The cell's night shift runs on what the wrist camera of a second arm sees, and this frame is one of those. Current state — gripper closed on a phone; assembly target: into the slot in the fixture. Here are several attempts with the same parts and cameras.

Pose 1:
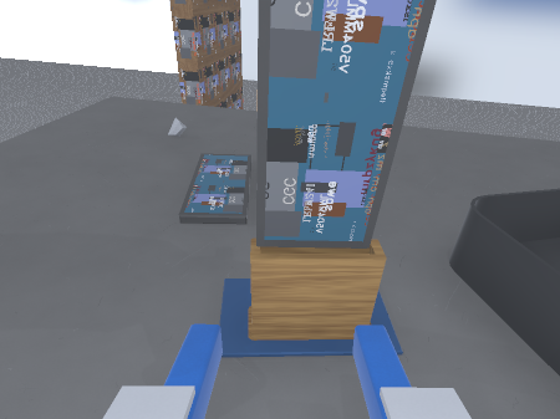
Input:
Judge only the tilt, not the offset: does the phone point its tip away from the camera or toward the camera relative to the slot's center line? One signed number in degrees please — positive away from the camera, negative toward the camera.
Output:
4

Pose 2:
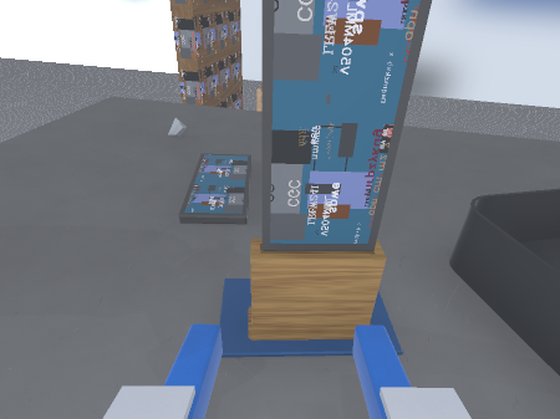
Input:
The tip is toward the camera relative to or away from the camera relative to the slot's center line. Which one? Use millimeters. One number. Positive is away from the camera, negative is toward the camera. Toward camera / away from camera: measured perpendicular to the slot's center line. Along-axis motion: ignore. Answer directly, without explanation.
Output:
0.0
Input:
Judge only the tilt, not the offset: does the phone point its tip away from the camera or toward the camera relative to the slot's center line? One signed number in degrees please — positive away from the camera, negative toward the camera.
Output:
0

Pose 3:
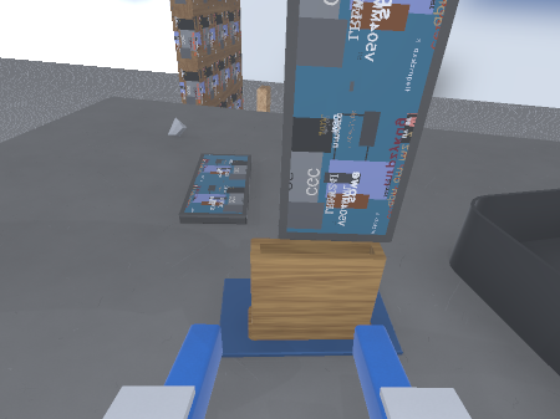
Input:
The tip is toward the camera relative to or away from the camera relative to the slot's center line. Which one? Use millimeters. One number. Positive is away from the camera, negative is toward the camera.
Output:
3.6
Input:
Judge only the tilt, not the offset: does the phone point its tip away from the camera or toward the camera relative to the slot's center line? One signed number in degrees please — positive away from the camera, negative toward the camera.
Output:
2

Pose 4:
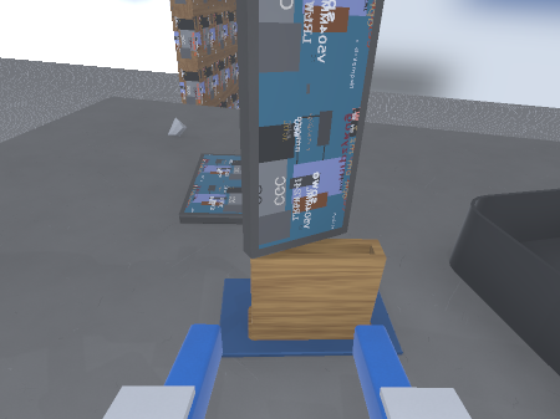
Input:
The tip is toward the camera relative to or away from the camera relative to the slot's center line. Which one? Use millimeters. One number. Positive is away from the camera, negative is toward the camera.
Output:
-1.2
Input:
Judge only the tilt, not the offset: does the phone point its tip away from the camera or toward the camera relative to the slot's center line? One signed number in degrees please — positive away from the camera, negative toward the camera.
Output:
-2

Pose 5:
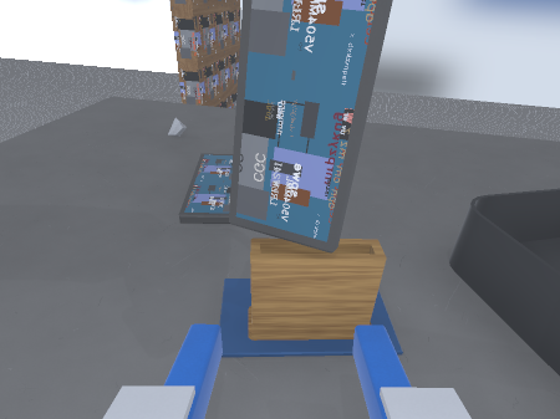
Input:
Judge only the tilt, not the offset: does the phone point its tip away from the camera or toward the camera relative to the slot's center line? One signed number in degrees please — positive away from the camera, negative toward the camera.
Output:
-11

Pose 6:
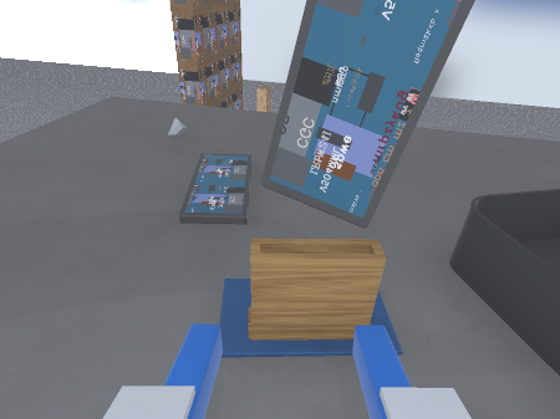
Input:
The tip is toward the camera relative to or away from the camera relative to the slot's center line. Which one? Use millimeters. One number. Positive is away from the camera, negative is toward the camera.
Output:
9.2
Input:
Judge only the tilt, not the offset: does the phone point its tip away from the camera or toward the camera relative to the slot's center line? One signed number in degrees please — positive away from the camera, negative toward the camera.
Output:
-2

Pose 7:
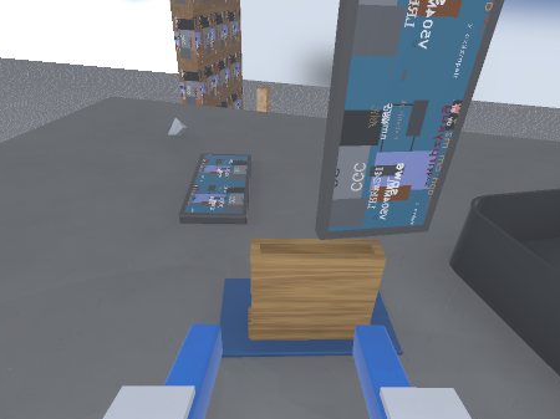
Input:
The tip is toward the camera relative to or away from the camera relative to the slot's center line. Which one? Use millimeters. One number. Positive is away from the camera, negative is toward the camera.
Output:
6.3
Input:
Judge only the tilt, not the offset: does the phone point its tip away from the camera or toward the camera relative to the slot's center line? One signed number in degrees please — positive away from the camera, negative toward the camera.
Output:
0

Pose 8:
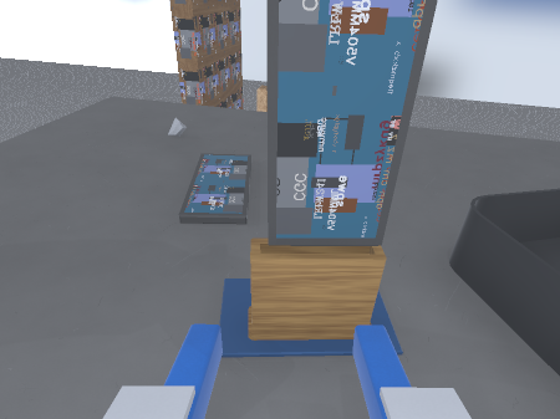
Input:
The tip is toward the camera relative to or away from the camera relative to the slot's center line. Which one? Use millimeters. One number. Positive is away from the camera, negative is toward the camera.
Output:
0.6
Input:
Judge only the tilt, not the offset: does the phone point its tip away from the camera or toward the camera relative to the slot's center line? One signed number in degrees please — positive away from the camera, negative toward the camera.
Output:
1
